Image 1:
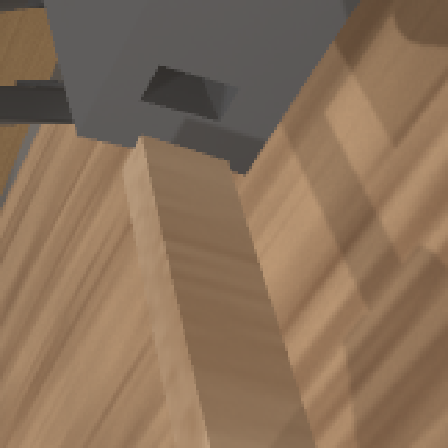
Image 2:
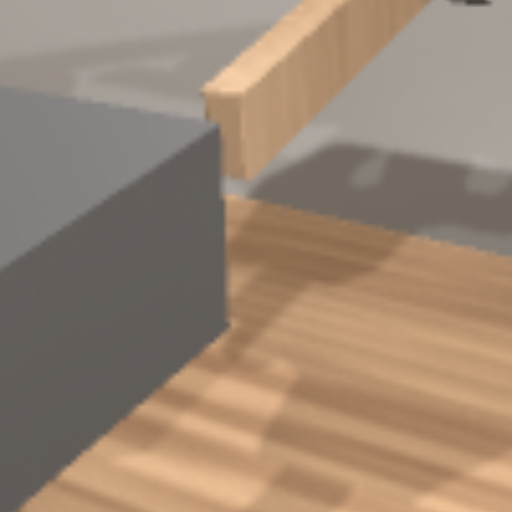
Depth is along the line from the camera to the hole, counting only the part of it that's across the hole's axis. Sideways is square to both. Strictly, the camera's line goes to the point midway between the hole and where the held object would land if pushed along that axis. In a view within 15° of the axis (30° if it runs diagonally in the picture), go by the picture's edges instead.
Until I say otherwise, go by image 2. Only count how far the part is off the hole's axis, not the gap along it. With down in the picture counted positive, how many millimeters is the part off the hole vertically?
-1.3 mm
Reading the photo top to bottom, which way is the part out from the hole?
Toward the top
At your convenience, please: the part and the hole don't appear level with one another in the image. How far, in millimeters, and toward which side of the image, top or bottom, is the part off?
Toward the top, 1.3 mm
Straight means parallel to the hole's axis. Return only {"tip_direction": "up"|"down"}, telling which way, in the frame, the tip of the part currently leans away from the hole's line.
{"tip_direction": "down"}
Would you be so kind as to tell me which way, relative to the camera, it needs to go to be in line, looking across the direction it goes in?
Away from the camera
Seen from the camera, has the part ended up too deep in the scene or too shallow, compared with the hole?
Too shallow
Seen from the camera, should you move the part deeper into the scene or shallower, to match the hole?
Deeper
